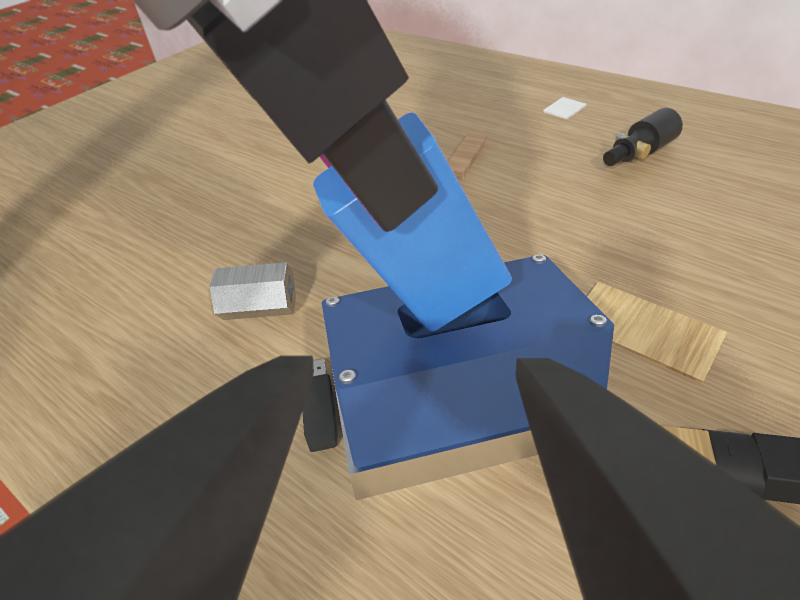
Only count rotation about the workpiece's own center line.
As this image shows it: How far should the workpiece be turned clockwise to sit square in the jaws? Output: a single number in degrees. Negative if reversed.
-10

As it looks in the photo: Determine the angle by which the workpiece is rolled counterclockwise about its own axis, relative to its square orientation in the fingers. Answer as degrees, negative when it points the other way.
-10

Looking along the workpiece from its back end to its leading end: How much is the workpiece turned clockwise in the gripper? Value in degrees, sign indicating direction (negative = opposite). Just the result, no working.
10

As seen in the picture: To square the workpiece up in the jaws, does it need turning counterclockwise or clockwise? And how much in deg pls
10° counterclockwise
